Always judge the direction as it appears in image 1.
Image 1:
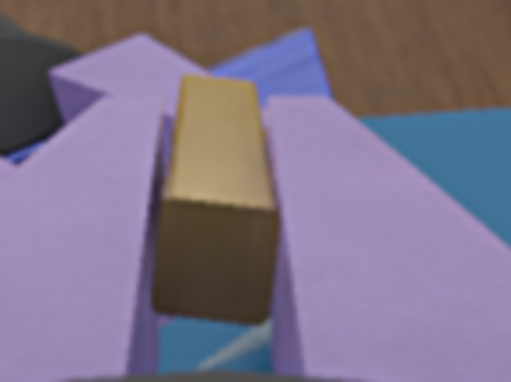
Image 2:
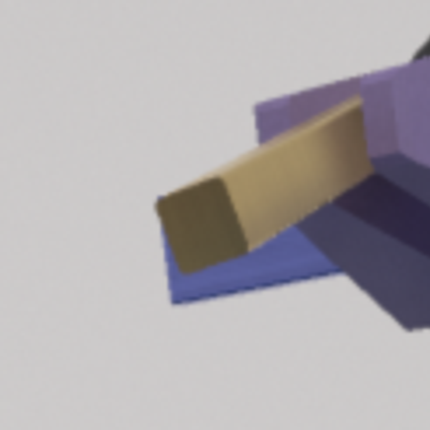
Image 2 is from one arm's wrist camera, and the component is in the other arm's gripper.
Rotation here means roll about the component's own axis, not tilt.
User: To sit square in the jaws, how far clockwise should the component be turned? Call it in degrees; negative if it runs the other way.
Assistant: -7
